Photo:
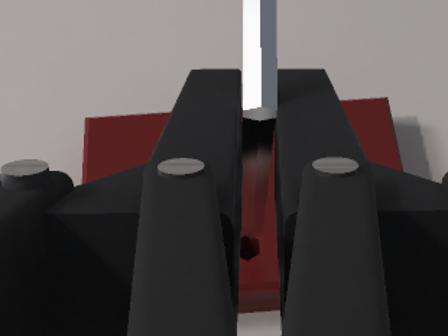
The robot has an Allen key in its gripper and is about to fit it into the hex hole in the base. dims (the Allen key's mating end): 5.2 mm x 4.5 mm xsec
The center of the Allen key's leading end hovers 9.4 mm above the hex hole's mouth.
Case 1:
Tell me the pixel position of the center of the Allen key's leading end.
(251, 226)
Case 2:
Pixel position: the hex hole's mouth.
(247, 246)
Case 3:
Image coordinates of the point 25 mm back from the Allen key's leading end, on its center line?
(253, 190)
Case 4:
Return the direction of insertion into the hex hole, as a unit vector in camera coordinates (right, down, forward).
[-0.01, 0.66, 0.75]
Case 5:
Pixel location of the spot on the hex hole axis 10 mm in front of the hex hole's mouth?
(246, 221)
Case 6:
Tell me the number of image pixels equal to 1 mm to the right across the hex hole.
4.8
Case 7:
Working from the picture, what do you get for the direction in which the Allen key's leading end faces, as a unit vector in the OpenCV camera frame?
[-0.04, 0.43, 0.90]
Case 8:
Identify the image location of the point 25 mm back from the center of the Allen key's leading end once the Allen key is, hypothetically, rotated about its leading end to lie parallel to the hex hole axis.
(250, 156)
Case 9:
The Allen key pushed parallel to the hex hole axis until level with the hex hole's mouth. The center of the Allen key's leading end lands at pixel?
(251, 249)
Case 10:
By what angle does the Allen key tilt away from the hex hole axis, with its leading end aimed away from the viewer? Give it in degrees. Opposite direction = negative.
16
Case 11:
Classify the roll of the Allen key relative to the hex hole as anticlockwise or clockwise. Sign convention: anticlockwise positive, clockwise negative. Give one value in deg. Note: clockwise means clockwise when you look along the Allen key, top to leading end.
-4
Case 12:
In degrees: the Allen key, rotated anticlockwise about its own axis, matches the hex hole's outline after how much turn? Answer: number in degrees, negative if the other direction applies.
4
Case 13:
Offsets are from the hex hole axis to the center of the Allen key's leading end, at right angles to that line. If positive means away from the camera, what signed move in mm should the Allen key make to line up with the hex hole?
+1 mm
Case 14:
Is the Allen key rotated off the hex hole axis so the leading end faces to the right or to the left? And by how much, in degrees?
Left, 1°
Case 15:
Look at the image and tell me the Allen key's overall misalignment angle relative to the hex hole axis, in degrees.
16°
